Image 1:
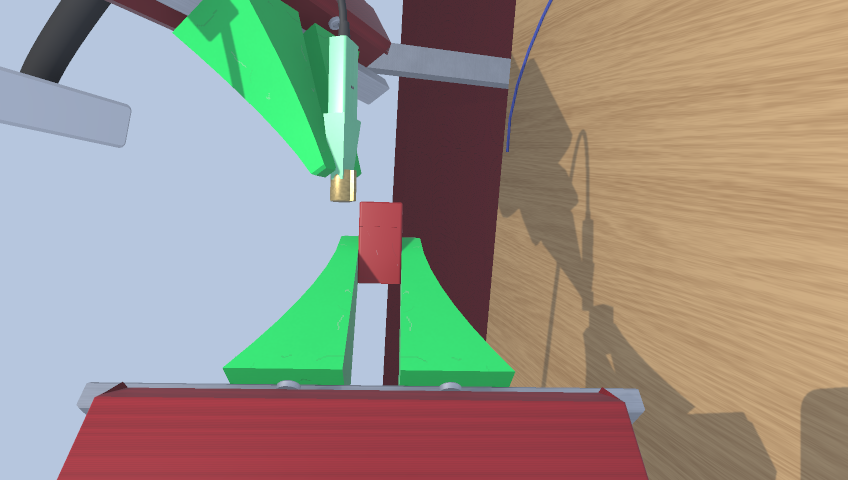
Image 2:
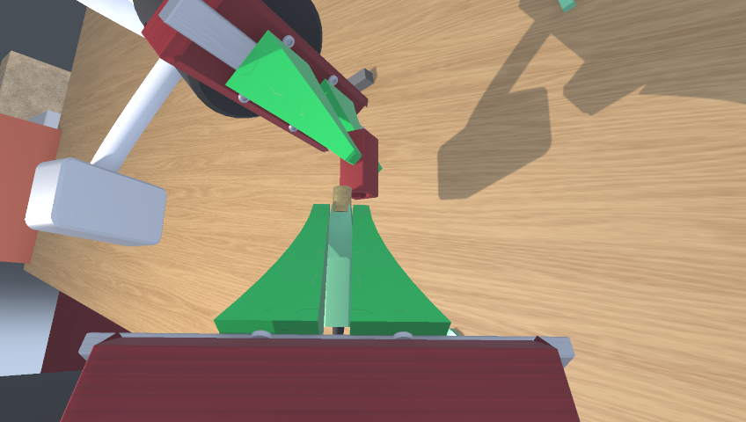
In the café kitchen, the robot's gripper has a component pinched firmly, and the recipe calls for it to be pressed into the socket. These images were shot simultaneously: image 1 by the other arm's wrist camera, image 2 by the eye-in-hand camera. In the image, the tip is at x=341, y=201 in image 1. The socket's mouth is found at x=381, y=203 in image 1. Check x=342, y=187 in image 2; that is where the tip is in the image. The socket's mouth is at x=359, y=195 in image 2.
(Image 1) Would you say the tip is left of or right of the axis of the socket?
left
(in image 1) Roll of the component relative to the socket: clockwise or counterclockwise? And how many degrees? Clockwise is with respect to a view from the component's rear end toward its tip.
21 deg clockwise
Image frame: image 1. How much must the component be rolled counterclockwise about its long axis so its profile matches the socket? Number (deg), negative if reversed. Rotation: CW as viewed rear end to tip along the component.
21
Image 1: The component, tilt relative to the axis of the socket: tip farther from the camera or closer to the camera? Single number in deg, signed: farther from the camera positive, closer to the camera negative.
0
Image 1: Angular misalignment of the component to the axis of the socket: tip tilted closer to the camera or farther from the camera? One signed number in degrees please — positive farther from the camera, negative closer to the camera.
0
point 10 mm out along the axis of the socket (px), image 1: x=382, y=170
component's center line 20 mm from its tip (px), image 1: x=342, y=135
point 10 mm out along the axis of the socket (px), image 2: x=358, y=220
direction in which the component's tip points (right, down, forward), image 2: [0.01, -0.97, 0.22]
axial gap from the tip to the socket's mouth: 0.2 mm
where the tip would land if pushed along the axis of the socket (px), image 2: x=342, y=187
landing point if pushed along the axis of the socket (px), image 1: x=341, y=202
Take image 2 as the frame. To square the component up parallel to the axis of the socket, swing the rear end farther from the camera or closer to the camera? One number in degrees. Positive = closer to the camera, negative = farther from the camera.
0
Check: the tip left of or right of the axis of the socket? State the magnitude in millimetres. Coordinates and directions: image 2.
6.3 mm left
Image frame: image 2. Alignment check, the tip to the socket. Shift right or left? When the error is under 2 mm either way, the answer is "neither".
right
